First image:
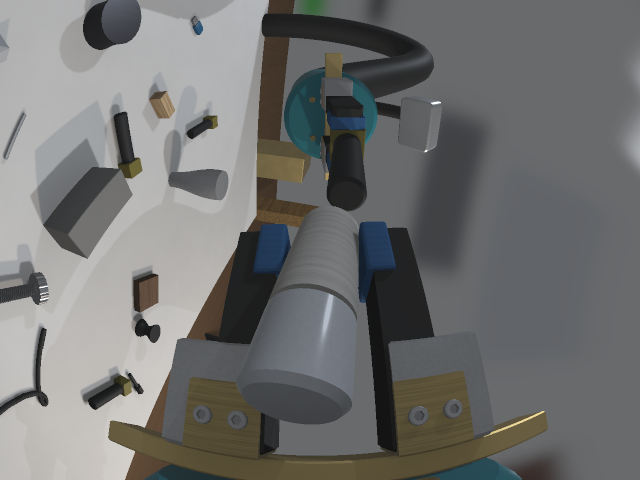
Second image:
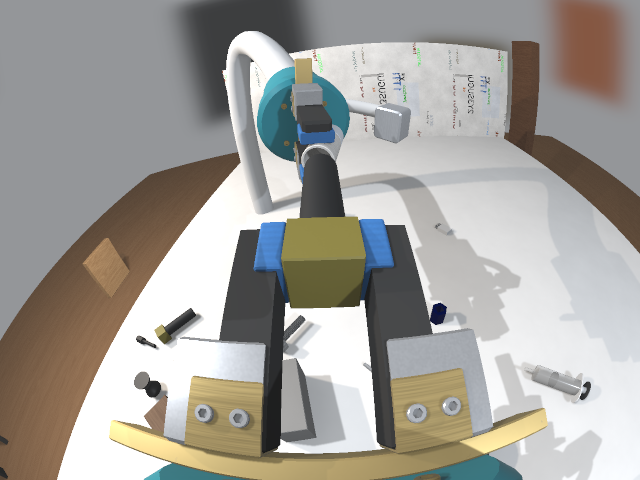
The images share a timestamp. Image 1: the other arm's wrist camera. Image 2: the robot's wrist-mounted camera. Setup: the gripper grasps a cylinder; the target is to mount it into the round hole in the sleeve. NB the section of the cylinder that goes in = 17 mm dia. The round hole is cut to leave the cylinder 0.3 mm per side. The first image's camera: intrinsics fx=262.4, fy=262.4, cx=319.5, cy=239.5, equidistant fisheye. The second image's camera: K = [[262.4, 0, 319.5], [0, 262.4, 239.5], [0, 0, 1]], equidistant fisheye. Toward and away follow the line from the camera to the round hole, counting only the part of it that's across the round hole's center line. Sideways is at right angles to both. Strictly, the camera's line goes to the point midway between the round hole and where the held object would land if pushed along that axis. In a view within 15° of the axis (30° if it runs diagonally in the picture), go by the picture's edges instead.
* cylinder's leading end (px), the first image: (346, 196)
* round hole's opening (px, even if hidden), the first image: (329, 232)
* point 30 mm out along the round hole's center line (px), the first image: (336, 200)
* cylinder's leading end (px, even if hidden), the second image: (320, 167)
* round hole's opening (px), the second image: (317, 161)
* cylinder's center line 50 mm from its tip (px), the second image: (322, 224)
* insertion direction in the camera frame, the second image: [0.17, -0.60, 0.78]
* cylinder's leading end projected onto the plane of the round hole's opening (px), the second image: (326, 154)
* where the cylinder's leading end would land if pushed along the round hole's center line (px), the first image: (343, 219)
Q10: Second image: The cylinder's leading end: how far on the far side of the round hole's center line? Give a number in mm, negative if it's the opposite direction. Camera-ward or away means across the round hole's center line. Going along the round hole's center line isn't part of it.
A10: -6.5
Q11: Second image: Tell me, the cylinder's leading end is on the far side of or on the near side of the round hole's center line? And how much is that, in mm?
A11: near side, 6.5 mm
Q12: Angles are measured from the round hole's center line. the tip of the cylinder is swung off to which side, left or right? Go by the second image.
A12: left
